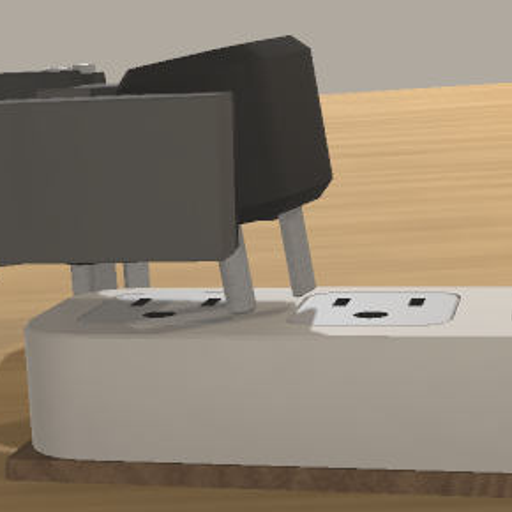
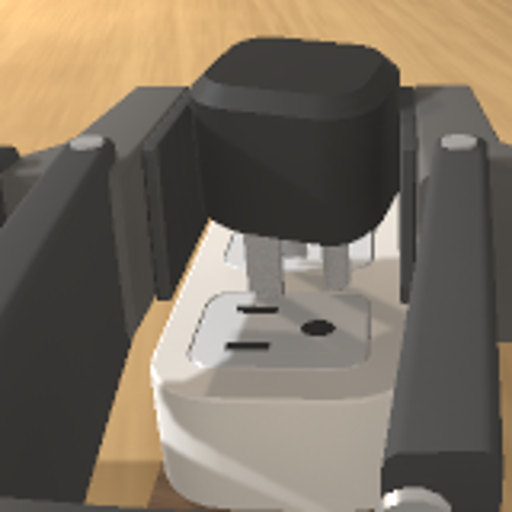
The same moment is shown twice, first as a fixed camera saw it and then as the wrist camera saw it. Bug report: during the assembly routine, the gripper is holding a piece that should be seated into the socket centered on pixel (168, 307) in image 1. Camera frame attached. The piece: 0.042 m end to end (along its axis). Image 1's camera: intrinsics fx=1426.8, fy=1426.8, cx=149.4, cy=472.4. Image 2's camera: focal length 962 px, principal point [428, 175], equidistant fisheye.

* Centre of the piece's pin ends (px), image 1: [258, 304]
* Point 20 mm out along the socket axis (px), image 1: [162, 190]
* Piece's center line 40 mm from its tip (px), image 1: [212, 62]
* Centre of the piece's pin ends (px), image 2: [305, 278]
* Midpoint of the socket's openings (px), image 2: [283, 327]
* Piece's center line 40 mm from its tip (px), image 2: [295, 72]
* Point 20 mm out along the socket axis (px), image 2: [276, 216]
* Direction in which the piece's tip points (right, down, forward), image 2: [-0.02, 0.87, 0.49]
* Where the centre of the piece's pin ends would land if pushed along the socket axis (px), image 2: [306, 284]
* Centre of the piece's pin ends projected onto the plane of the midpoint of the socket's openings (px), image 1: [258, 310]
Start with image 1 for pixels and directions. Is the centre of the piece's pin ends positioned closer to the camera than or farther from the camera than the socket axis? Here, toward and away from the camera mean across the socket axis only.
Closer
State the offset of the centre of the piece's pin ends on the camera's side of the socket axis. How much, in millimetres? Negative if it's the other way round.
6.3
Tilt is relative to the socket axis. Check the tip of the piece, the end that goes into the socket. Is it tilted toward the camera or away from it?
Toward the camera
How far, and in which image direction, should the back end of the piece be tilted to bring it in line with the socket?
9° to the right
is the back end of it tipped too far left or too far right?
left
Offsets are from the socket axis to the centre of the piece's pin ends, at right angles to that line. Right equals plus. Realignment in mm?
-15.4 mm
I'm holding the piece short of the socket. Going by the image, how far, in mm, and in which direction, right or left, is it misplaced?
15.4 mm, right
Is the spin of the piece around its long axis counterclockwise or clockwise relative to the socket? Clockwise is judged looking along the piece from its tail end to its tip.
Clockwise
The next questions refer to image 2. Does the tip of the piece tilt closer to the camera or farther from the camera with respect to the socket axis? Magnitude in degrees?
Farther, 9°
